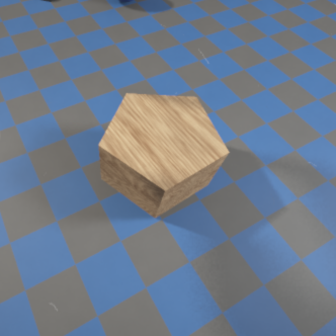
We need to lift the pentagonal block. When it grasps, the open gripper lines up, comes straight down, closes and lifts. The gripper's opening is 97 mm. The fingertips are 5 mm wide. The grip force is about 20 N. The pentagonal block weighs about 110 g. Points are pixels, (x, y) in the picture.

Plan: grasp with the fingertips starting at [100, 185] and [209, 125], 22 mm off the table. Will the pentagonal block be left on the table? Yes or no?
No
